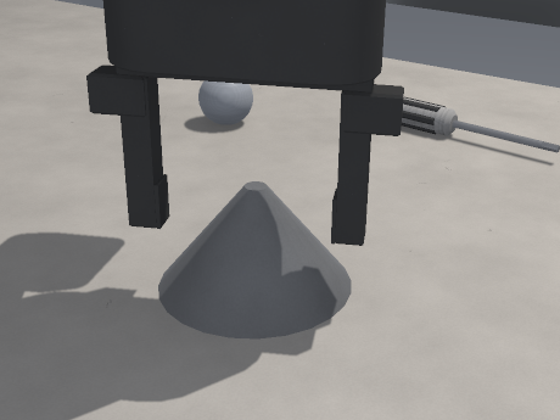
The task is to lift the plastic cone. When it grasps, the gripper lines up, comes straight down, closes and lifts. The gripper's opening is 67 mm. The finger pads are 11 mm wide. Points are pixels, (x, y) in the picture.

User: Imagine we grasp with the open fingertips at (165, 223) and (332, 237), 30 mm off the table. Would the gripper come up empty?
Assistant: Yes
